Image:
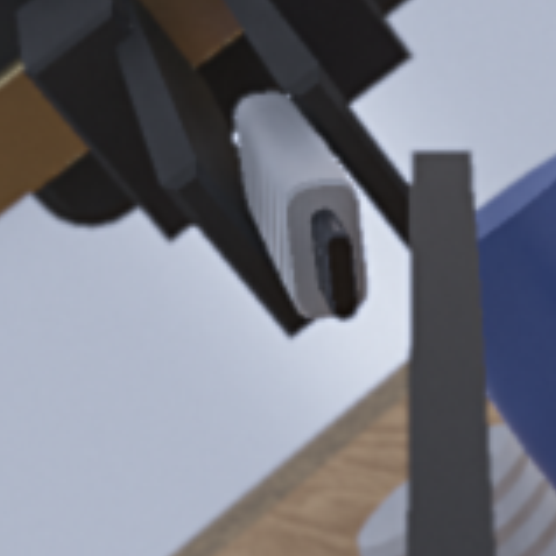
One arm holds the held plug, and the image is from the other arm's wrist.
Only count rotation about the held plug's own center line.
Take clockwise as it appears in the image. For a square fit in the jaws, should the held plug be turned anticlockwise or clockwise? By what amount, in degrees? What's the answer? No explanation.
29.8° anticlockwise
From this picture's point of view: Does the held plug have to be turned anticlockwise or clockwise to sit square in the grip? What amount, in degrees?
29.8° anticlockwise
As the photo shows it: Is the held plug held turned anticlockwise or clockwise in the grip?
clockwise
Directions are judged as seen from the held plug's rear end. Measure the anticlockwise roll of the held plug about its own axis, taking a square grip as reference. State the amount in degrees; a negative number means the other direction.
29.8
